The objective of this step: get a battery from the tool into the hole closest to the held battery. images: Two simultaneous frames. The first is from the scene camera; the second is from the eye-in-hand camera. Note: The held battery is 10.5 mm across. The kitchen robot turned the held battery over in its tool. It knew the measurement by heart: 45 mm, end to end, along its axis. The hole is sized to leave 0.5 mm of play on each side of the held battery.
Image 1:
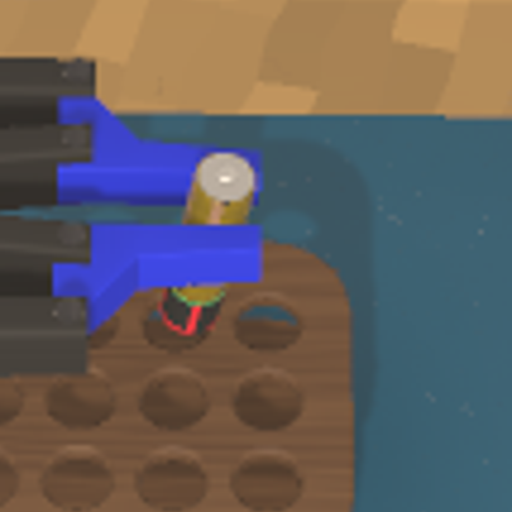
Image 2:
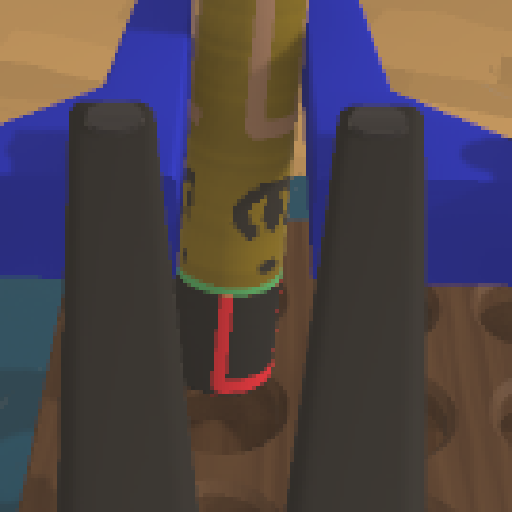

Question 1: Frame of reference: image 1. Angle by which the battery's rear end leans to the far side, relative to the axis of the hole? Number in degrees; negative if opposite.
-3

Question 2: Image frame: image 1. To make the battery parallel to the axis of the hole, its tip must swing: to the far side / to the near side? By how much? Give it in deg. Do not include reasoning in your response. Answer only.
near side, 3°

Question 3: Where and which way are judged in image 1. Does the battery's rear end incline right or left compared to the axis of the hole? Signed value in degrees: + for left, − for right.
-8

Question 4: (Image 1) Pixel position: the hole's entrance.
(176, 320)

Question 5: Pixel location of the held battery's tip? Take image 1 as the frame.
(189, 310)

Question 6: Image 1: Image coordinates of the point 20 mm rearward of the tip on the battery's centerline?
(205, 252)

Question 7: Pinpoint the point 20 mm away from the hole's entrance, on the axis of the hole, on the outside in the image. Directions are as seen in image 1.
(175, 256)

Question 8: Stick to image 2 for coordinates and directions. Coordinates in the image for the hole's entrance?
(221, 404)

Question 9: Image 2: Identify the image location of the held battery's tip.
(219, 367)

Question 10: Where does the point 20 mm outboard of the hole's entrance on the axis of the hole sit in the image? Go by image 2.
(226, 233)

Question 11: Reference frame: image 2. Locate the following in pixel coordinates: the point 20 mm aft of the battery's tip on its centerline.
(236, 181)

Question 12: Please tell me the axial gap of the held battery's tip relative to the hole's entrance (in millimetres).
2.5 mm

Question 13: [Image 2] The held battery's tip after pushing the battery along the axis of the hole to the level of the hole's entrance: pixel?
(218, 387)

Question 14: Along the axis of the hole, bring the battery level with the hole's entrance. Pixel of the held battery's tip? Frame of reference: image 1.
(189, 318)
